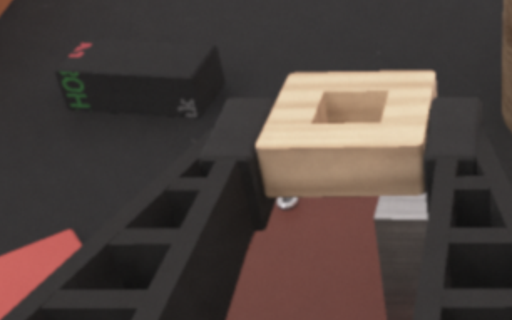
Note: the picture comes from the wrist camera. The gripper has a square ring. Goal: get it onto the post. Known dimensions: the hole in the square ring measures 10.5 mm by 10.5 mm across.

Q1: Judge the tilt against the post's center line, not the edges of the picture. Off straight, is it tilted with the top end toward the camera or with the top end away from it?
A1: Top away

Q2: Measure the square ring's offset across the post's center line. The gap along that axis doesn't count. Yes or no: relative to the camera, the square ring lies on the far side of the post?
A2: No

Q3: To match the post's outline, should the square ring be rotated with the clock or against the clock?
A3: with

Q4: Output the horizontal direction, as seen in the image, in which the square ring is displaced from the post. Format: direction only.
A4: left

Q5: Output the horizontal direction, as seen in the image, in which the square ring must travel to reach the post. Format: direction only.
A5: right
